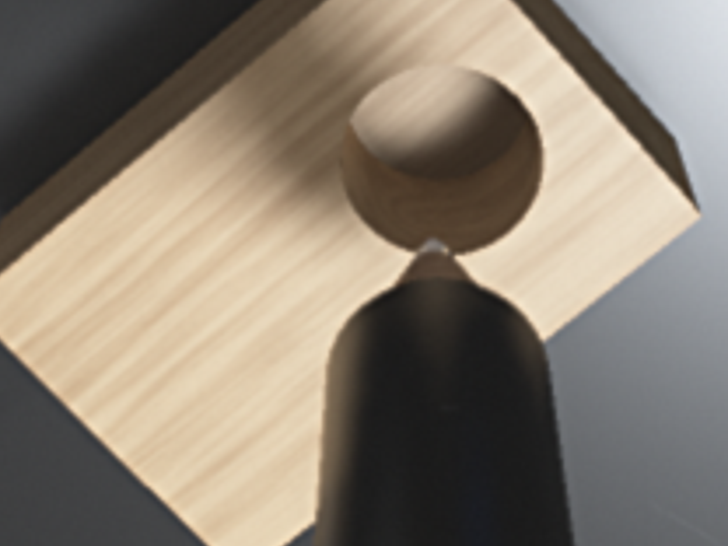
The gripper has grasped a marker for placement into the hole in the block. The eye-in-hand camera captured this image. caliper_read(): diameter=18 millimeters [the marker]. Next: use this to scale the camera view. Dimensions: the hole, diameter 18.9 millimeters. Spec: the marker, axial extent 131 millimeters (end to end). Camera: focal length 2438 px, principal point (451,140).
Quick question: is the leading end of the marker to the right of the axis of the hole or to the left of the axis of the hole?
Left
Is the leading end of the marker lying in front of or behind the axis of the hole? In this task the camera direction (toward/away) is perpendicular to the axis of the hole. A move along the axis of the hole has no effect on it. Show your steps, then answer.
Leading end at (433,248), hole at (442,162)
Gap along the axis ≈ 6.1 mm
Pushed straight in, it lands at (432,224)
Its miss has a component of 61.8 px away from the viewer
Scale that way ≈ 10.09 px/mm
Offset = 61.8 / 10.09 = 6.1 mm
So: Behind
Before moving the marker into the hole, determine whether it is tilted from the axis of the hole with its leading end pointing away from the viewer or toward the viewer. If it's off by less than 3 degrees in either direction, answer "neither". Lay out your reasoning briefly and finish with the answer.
If it were straight, the marker would be seen about 22° from end-on
It's seen about 22° from end-on
Its rear end leans 22 - 22 = 0°
So: neither
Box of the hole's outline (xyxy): [340, 65, 544, 257]
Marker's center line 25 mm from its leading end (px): (437,361)
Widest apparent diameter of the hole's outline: 204 px
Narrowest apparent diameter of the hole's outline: 191 px
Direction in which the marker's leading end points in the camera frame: [-0.02, -0.33, 0.95]
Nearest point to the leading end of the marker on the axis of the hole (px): (443,185)
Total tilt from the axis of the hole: 0 degrees
